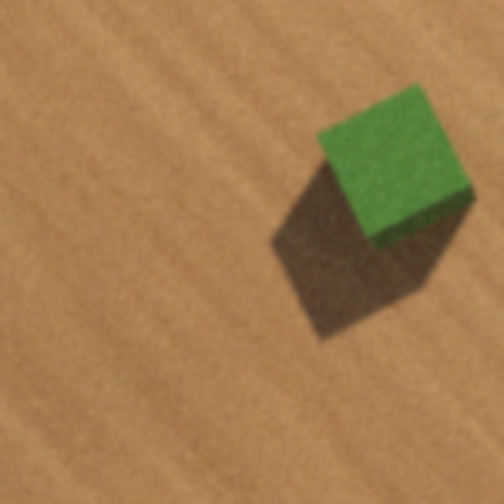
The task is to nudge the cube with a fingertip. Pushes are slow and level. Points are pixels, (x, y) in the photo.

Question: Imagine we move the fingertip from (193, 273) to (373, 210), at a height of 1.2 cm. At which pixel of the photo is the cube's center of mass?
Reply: (397, 168)

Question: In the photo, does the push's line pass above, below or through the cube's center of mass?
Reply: Below it

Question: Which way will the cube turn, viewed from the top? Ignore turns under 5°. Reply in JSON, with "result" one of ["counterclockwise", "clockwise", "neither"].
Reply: {"result": "counterclockwise"}
